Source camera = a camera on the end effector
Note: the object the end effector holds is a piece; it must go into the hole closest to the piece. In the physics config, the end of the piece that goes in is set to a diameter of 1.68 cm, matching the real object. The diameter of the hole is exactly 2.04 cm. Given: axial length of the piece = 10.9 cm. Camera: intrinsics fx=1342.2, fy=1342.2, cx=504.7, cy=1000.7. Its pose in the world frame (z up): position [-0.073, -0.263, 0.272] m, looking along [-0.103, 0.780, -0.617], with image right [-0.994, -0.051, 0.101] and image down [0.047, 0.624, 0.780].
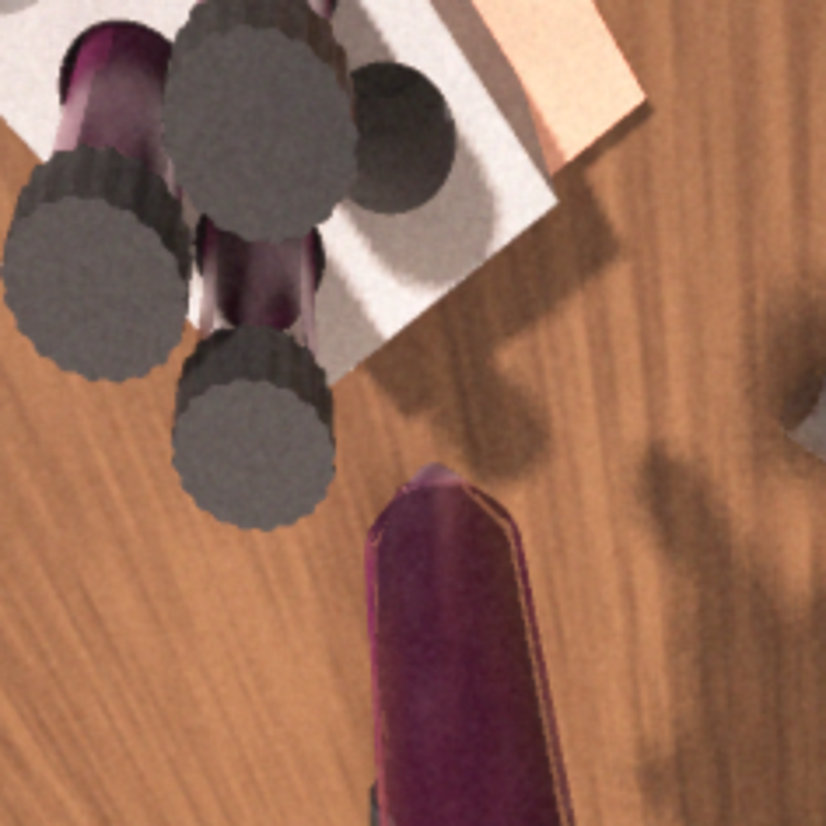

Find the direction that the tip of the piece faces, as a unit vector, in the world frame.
[0.00, 0.00, -1.00]
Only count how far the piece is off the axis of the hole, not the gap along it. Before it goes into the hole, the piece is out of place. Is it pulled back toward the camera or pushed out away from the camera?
Pushed out
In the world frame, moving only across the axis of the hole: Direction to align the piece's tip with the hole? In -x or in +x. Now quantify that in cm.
+x, 0.10 cm
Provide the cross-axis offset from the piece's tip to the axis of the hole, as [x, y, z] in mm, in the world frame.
[1.0, -4.4, 0.0]
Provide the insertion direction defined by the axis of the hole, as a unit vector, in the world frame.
[0.00, 0.00, -1.00]
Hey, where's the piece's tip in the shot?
(434, 480)
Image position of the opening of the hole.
(388, 140)
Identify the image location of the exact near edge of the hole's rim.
(378, 61)
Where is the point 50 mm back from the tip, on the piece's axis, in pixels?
(472, 782)
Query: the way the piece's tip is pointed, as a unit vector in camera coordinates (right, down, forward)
[-0.10, -0.78, 0.62]
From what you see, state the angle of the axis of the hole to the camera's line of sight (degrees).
19.0°
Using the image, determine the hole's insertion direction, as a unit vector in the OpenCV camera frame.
[-0.10, -0.78, 0.62]
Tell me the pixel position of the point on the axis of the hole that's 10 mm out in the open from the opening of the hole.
(391, 167)
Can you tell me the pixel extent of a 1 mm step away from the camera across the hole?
7.5
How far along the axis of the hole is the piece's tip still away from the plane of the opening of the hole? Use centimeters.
8.61 cm
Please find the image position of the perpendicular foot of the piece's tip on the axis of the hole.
(425, 442)
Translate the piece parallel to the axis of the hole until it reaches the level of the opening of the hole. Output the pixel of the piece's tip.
(395, 173)
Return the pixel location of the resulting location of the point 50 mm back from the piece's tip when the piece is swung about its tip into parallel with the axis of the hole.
(472, 782)
